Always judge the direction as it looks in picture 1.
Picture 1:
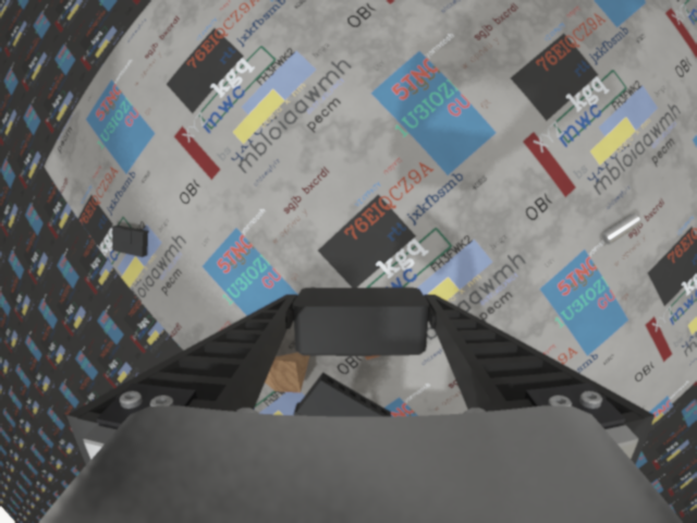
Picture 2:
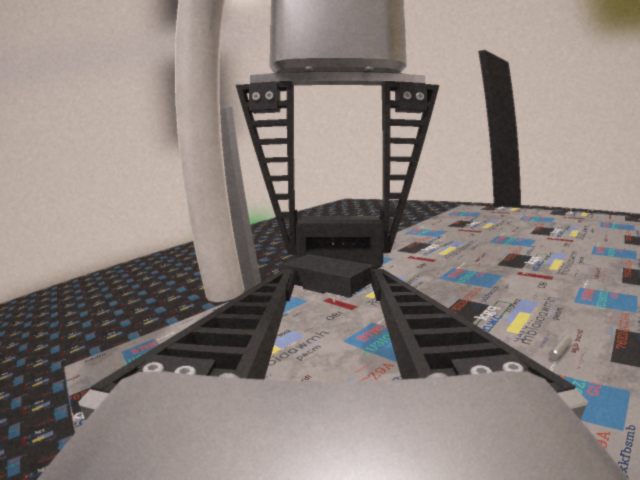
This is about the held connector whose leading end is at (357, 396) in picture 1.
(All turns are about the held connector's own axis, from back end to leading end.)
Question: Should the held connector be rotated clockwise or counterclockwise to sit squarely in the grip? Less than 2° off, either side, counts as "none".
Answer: none

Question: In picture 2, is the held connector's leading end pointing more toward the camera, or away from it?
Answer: Away
